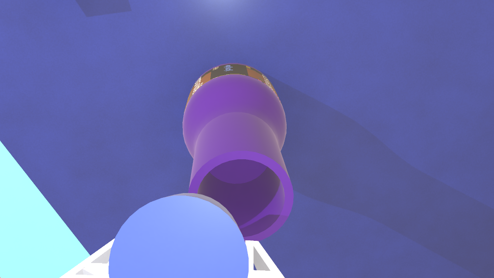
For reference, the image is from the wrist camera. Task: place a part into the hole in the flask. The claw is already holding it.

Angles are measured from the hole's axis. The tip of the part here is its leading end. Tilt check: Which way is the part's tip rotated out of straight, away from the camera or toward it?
The tip is rotated 24° away from the camera.
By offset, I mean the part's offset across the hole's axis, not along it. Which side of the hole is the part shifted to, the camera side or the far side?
The far side, 6.8 mm.
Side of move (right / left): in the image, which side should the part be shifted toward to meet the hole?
Right
